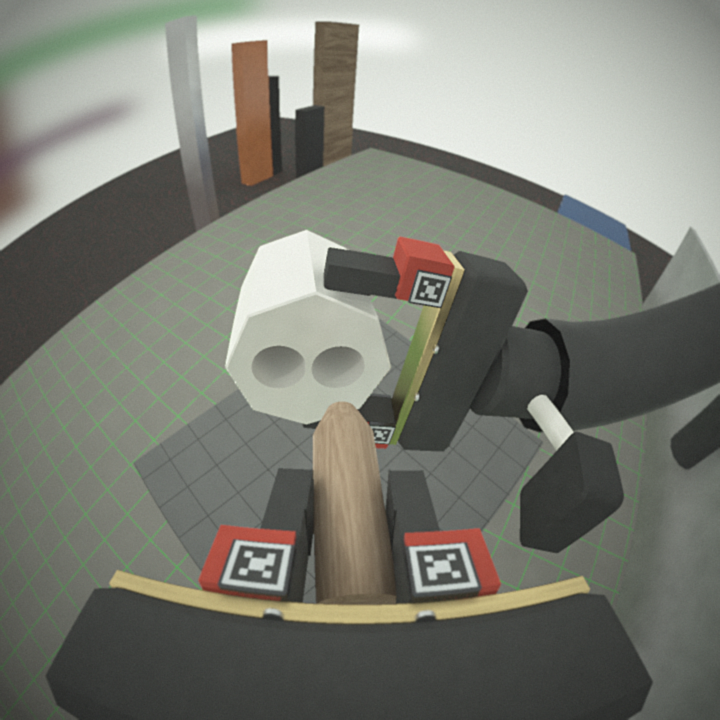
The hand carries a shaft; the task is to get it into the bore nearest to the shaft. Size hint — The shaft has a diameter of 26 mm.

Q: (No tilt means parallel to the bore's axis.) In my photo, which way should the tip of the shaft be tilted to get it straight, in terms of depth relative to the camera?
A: Toward the camera

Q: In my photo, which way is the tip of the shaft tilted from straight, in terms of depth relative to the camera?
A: Away from the camera

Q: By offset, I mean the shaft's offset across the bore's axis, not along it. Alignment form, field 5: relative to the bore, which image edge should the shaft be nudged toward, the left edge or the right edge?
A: Right edge

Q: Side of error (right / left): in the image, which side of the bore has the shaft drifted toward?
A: Left

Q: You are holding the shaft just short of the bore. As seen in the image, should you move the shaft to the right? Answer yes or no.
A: Yes

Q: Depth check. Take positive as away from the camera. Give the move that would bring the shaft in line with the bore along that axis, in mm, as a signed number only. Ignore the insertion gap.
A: -5.9

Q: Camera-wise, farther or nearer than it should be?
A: Farther

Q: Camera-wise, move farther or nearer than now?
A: Nearer

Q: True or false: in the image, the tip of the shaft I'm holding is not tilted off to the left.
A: True

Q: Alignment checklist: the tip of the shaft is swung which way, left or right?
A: right

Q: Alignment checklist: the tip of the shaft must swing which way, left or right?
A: left
